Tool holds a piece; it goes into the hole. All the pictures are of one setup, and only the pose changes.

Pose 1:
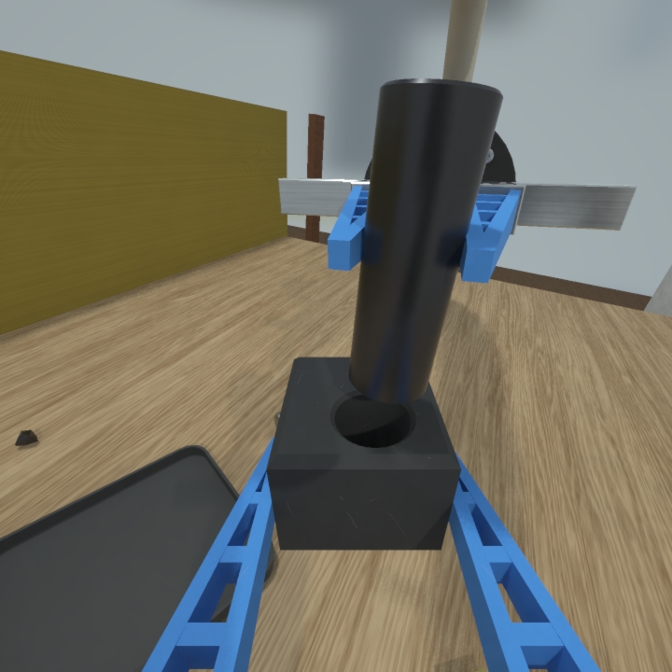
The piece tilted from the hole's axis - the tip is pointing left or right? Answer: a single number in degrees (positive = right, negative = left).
-5

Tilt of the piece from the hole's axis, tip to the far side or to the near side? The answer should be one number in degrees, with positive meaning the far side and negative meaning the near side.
1
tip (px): (387, 377)
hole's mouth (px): (372, 415)

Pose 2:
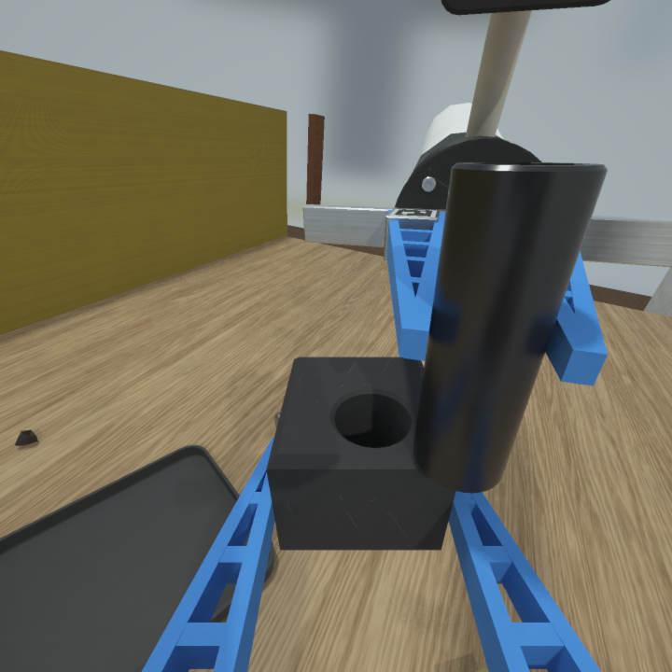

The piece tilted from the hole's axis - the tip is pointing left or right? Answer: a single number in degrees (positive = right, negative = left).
0

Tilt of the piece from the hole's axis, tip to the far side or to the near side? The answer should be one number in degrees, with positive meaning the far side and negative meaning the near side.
0
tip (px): (457, 454)
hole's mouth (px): (372, 415)

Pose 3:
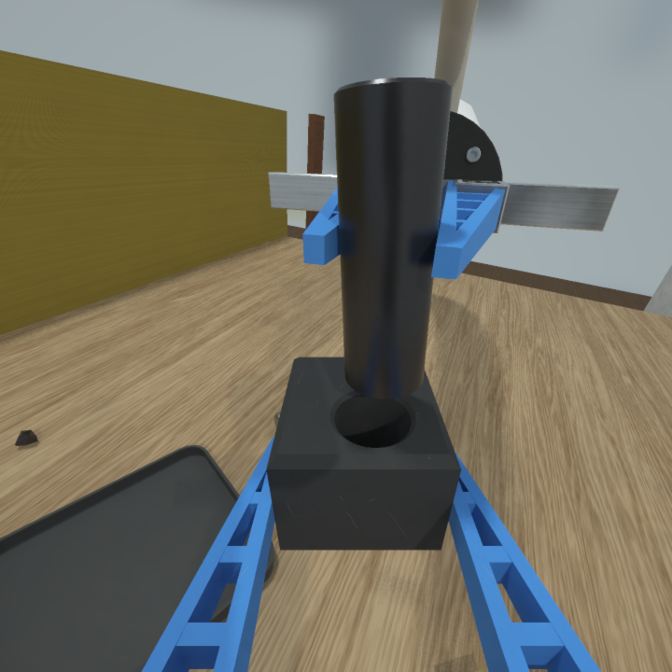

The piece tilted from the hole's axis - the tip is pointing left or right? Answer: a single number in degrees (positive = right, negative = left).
2
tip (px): (383, 373)
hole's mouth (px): (372, 415)

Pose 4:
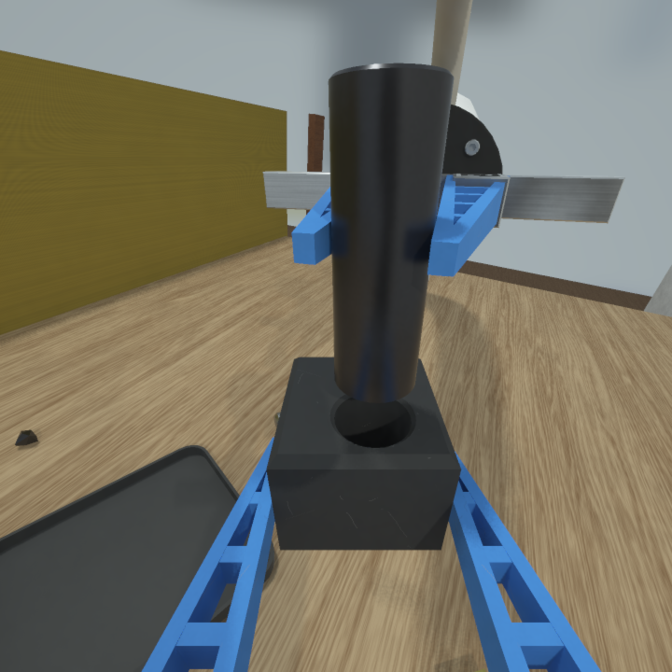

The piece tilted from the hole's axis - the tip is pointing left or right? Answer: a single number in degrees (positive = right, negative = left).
0

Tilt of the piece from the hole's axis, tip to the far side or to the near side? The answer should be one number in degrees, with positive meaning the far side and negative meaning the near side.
0
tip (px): (374, 376)
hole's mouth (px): (372, 415)

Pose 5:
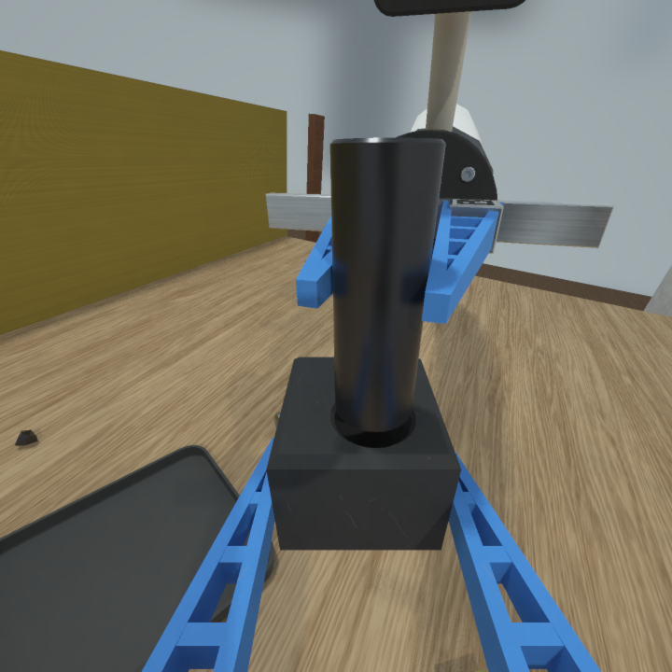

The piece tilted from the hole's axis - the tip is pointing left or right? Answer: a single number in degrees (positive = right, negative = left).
0

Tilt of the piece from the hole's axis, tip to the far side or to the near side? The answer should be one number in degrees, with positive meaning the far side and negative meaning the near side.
0
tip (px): (373, 403)
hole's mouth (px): (372, 415)

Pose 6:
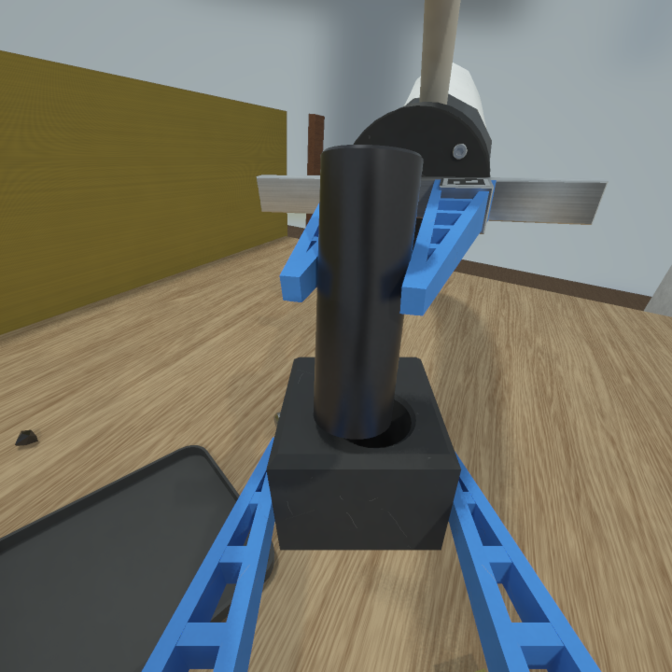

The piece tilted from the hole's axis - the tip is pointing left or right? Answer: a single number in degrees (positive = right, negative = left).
-3

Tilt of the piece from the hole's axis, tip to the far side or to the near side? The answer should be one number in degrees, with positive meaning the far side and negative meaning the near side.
-9
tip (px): (352, 414)
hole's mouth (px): (372, 415)

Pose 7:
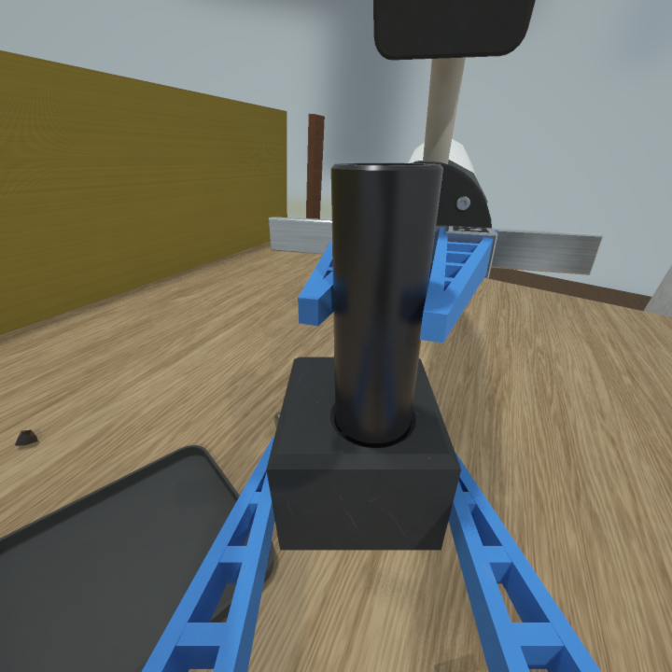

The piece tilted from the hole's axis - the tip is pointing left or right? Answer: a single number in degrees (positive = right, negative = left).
0

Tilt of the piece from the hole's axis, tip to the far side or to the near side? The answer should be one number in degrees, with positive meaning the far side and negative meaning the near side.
0
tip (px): (372, 414)
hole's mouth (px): (372, 415)

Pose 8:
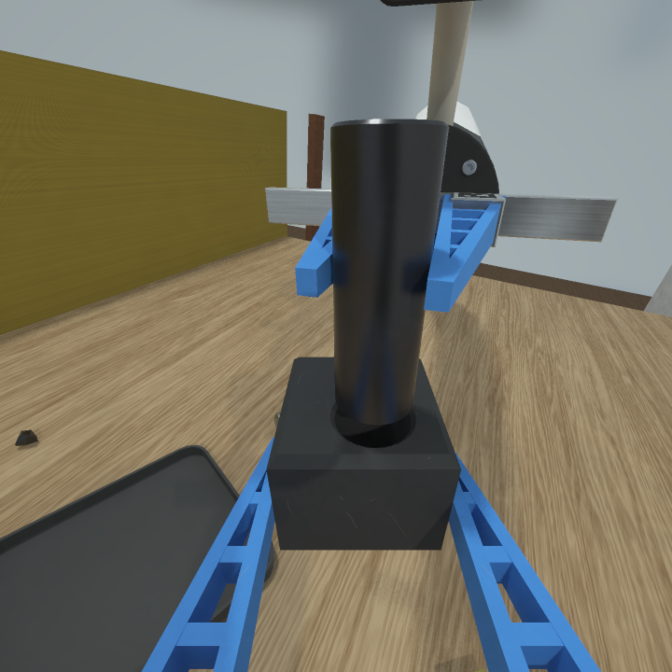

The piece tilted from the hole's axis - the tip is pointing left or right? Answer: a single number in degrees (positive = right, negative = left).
0

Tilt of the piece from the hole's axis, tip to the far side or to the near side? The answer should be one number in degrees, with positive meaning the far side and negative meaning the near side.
0
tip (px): (373, 397)
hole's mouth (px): (372, 415)
